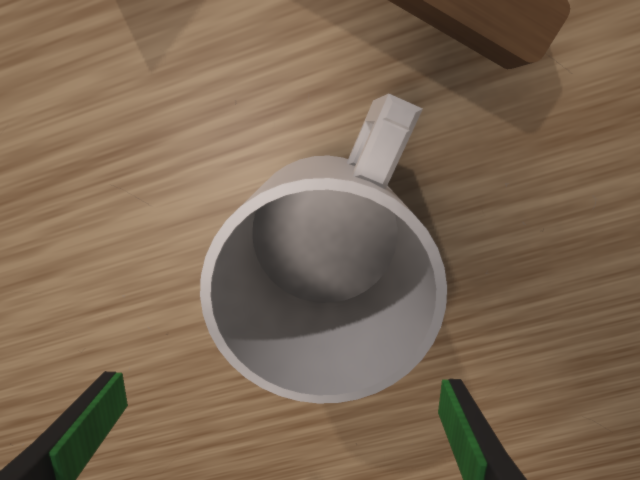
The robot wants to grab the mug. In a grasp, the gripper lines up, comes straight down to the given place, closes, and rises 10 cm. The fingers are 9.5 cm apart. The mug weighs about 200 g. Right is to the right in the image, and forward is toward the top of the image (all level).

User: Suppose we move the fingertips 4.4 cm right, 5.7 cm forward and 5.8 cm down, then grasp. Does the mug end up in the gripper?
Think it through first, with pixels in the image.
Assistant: Open fingertips: (285, 175) and (524, 178)
Their height above the table: 3.9 cm
Way in: a finger hits the mug at (267, 192).
Answer: No
